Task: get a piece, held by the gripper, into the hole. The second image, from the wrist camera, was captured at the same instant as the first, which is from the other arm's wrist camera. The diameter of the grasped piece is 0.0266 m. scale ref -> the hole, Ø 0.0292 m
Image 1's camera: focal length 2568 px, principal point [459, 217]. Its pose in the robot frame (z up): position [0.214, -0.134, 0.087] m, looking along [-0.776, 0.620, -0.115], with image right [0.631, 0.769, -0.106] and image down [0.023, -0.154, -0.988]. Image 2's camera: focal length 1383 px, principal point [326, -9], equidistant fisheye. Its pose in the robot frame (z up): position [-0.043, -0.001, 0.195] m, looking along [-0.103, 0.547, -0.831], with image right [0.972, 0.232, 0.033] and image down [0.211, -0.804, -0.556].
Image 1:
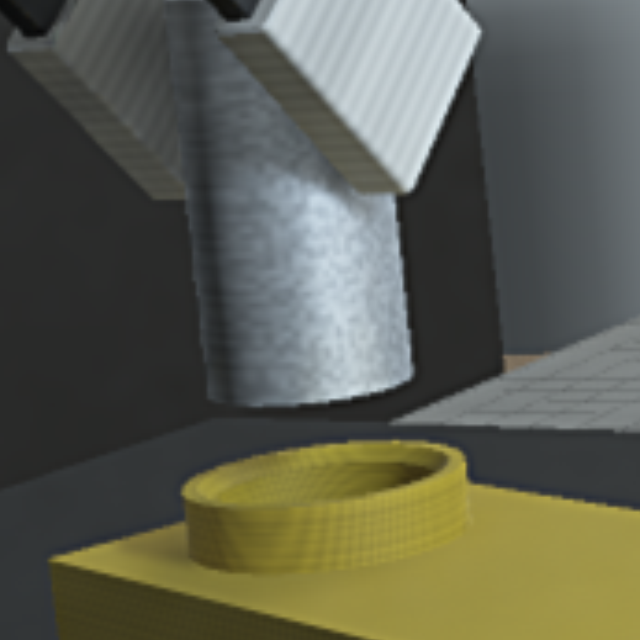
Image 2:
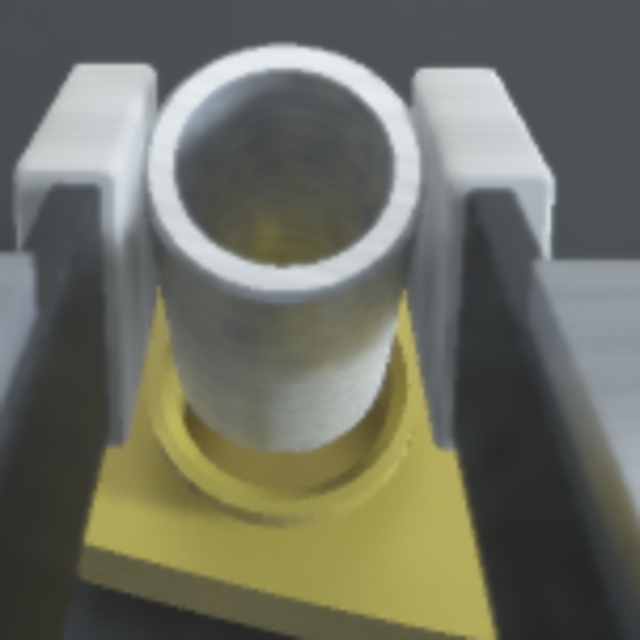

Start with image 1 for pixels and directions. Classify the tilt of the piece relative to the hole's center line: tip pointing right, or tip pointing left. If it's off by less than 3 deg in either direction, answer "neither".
neither
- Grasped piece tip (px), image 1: [310, 384]
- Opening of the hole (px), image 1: [323, 473]
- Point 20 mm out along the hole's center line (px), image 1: [306, 322]
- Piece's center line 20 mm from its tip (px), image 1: [294, 232]
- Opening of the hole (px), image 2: [284, 380]
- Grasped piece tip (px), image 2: [280, 351]
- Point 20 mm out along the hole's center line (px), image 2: [284, 329]
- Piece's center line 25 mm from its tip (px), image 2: [281, 276]
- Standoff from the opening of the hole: 11.8 mm
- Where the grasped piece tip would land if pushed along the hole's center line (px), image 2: [279, 379]
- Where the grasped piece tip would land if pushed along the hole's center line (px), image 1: [320, 472]
